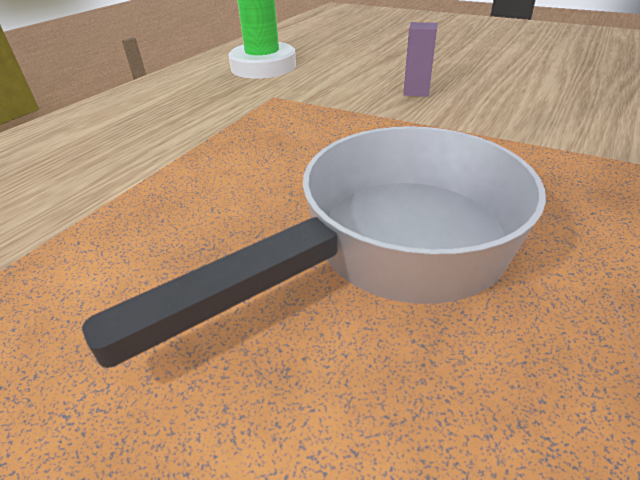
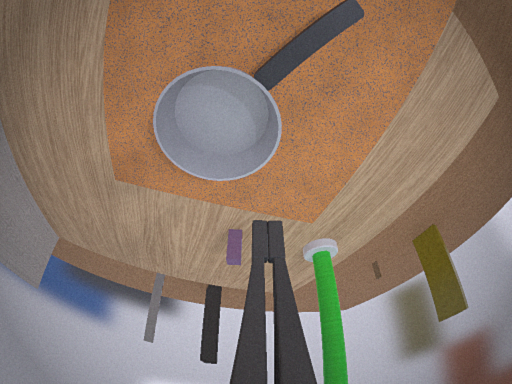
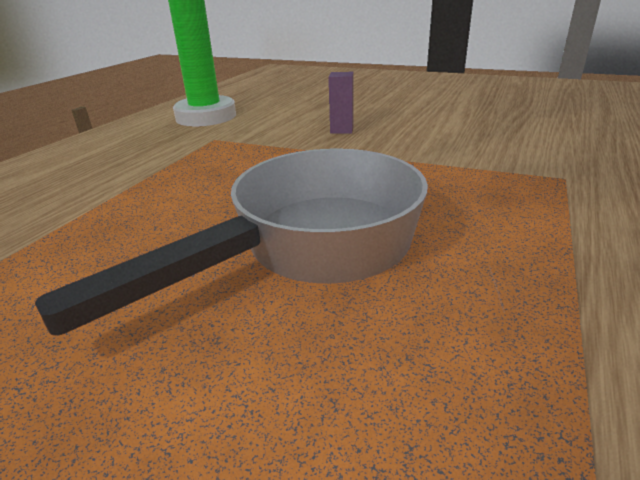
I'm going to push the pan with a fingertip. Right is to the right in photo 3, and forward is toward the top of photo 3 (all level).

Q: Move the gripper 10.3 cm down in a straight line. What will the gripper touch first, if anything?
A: Nothing
